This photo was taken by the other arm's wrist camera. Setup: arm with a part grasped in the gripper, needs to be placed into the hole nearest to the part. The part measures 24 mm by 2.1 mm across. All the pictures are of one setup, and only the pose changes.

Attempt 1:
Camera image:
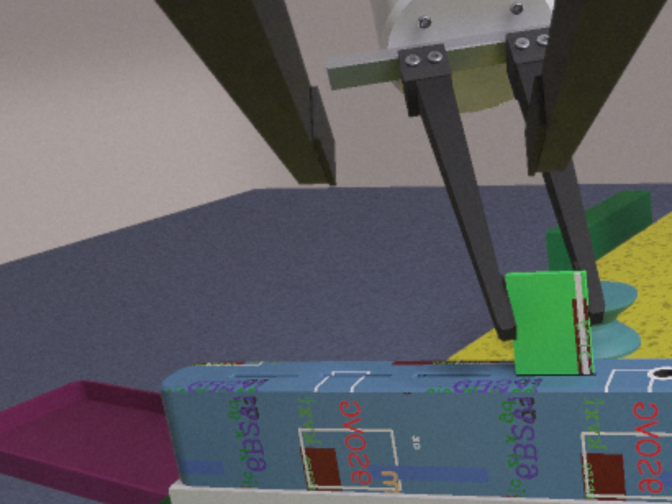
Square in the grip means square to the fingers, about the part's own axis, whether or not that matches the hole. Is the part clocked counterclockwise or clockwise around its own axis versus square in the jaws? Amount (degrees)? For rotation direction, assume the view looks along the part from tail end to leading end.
clockwise, 23.6°
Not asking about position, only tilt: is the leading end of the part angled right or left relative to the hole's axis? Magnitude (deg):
0.0°

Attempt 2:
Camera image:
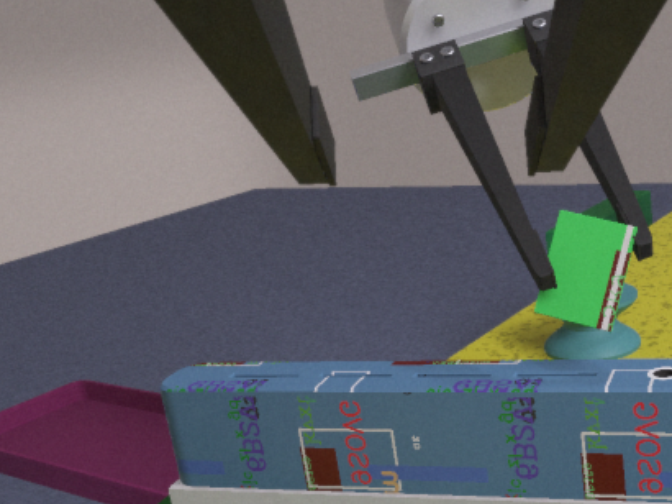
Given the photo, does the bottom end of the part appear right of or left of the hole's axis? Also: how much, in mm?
right, 7 mm
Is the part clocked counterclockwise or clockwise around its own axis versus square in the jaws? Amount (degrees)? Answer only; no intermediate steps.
clockwise, 17.2°
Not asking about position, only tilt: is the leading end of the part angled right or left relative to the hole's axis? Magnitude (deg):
left, 19.9°

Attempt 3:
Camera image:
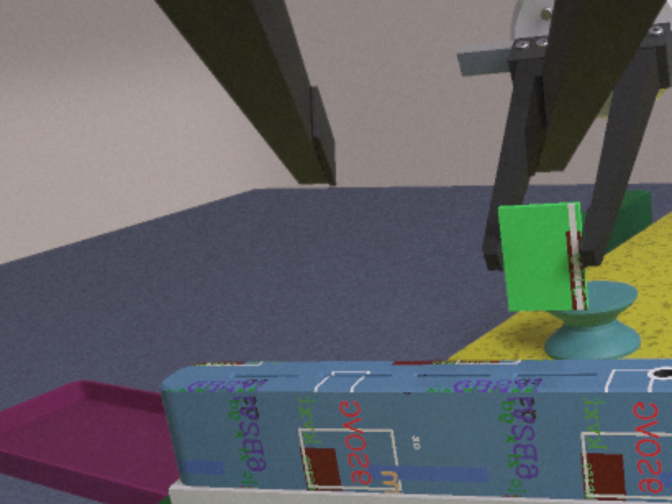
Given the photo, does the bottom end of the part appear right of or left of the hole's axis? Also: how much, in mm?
0 mm
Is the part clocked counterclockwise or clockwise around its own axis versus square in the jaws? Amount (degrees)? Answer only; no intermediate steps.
0.0°
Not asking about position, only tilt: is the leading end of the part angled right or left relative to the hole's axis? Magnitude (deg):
0.0°

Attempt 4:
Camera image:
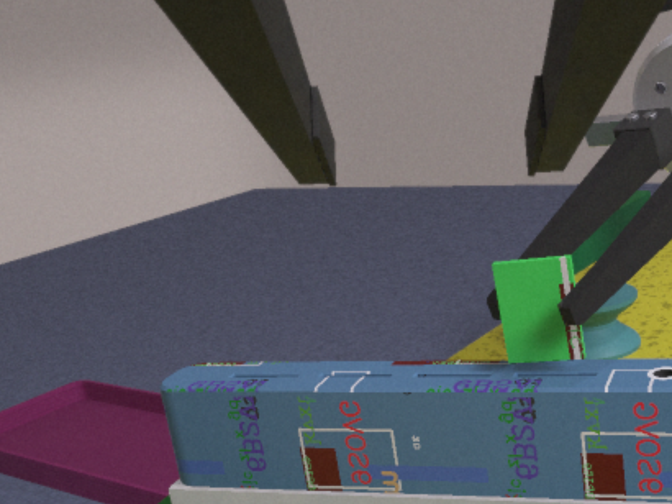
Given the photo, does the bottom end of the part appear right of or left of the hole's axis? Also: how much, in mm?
left, 2 mm
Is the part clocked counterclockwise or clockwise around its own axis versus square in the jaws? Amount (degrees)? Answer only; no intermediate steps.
counterclockwise, 22.3°
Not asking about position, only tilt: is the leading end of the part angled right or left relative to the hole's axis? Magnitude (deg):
right, 3.1°

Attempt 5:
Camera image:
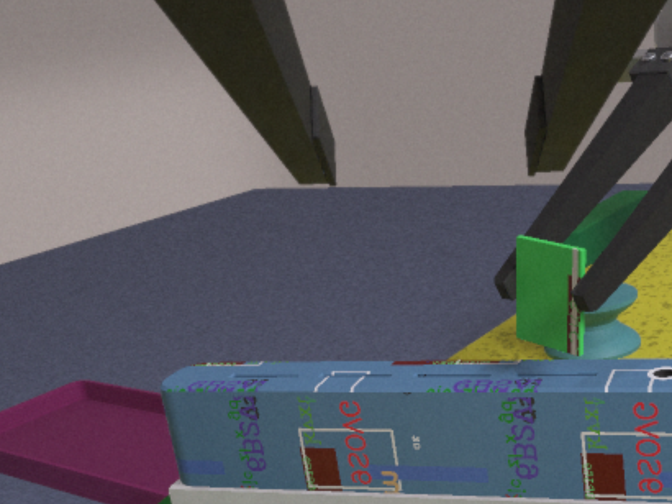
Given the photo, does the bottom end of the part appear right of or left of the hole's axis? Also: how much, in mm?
left, 1 mm
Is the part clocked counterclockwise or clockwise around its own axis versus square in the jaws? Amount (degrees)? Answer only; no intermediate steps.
counterclockwise, 0.1°
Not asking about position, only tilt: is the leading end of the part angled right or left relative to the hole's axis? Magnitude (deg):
left, 5.9°

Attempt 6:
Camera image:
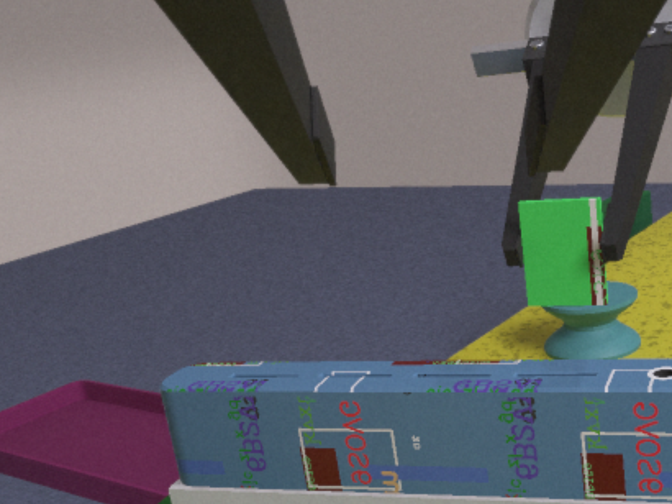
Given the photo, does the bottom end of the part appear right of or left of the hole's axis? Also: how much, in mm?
right, 6 mm
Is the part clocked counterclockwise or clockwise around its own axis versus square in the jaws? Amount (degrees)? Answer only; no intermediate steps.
0.0°
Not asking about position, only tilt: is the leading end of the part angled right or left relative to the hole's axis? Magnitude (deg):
left, 0.5°

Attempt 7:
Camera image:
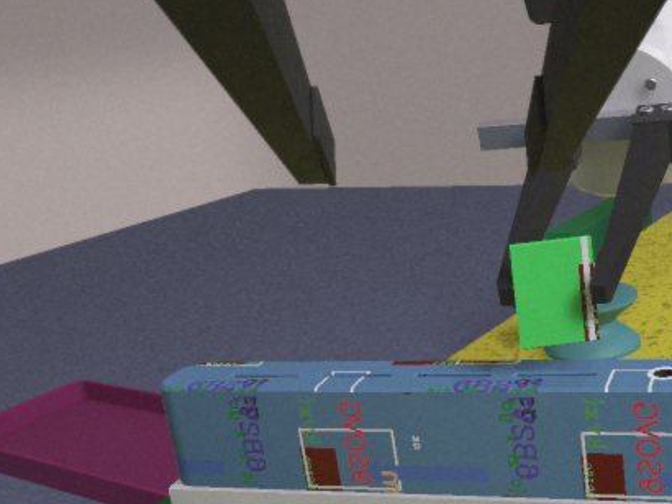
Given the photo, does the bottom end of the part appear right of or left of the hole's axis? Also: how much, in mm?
right, 2 mm
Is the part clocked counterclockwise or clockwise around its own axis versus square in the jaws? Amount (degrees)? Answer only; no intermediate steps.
counterclockwise, 18.0°
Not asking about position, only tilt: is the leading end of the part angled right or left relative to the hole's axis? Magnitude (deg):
0.0°

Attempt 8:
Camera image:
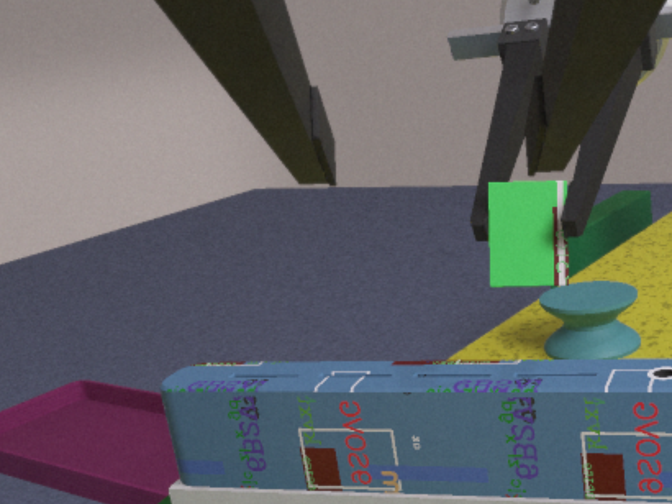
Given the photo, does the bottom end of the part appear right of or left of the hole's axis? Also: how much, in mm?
left, 5 mm
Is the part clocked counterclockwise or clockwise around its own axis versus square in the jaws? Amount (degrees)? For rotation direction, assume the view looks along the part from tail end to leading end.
counterclockwise, 15.7°
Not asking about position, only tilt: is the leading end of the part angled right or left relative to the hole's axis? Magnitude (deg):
left, 4.5°
